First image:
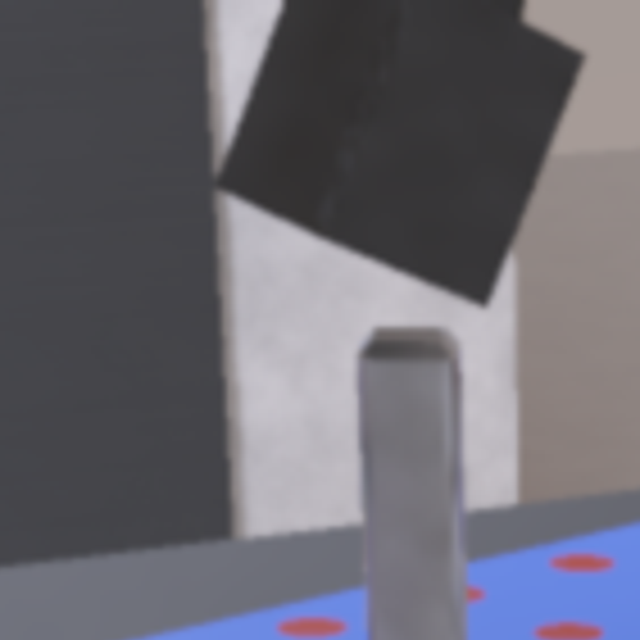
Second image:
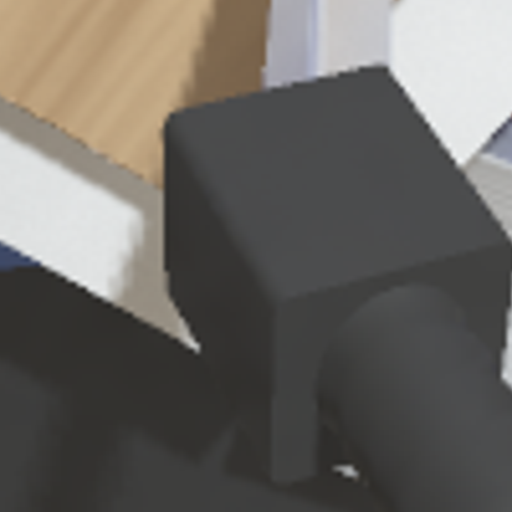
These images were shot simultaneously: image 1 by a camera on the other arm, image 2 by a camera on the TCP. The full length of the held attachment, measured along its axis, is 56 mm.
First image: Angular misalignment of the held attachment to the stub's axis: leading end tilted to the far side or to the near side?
Near side
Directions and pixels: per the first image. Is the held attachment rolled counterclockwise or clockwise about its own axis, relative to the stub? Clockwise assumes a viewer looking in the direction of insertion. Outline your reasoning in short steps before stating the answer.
Across its leading end, its midline runs from (259, 210) to (437, 285)
Matched to the stub, that would run from (246, 202) to (453, 294)
So it's rolled about 34° counterclockwise
So: Counterclockwise
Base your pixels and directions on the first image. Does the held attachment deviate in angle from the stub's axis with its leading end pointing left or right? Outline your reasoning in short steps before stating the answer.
Leading end at (350, 248)
10 mm back along its center line: (396, 127)
If it were straight, that would be at (345, 117)
The difference has a component of 51.0 px right
At about 12.89 px/mm, that's 51.0 / 12.89 = 4.0 mm
Its rear end leans asin(4.0 / 10) = 24° that way, so its leading end points left
So: Left
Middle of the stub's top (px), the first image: (408, 333)
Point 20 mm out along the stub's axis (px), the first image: (400, 71)
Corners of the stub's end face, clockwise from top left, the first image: (376, 325), (445, 326), (441, 341), (370, 340)
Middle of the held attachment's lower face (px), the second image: (274, 180)
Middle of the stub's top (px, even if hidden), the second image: (324, 160)
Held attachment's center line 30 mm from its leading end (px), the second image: (449, 456)
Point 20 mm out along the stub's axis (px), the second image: (316, 327)
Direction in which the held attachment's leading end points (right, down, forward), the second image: [-0.40, -0.69, 0.60]
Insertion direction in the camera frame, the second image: [0.02, -0.69, 0.72]
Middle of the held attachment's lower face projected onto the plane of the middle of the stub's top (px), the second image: (278, 129)
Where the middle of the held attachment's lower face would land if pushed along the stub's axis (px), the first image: (353, 332)
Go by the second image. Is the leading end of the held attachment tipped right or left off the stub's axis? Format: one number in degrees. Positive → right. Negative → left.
-25
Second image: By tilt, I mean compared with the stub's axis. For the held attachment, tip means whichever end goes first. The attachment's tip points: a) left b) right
a
